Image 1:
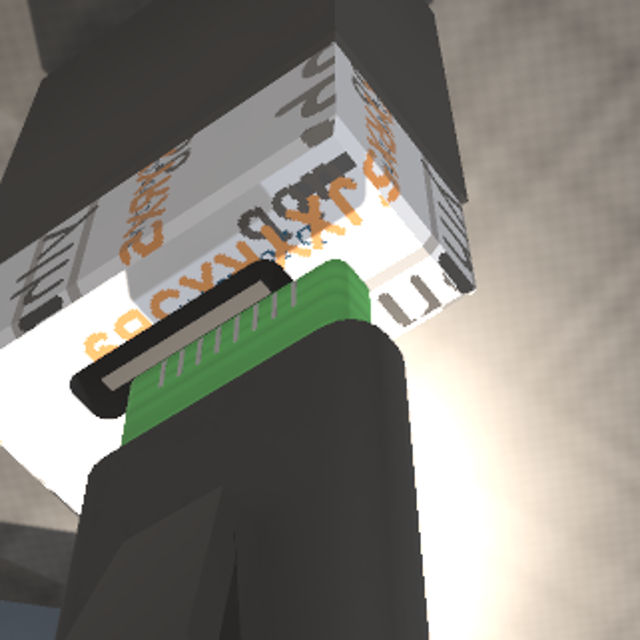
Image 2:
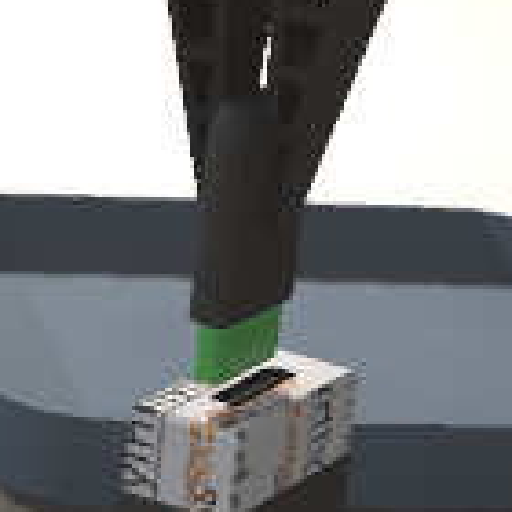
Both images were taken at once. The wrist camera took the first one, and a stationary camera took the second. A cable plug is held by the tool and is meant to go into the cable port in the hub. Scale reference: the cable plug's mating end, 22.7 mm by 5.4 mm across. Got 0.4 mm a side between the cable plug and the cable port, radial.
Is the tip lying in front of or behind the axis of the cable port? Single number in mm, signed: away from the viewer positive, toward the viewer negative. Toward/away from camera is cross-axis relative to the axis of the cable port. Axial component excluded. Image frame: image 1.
-4

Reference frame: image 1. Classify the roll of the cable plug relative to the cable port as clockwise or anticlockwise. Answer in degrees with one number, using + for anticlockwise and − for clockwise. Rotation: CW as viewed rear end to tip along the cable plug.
0

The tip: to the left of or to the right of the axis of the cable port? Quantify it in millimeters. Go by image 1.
5 mm right
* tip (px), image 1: (248,340)
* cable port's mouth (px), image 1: (184,342)
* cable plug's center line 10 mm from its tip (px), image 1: (243,415)
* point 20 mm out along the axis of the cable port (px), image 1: (162,493)
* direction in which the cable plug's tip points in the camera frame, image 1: [-0.01, -0.50, 0.86]
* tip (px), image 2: (235,368)
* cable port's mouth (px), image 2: (253,385)
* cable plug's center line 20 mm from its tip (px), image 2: (246,259)
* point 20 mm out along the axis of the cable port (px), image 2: (266,279)
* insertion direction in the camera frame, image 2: [-0.11, 0.96, 0.27]
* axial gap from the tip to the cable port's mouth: 5 mm
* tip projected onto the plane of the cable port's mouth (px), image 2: (231,395)
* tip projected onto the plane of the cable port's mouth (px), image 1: (250,306)

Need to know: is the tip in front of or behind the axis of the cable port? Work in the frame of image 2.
in front
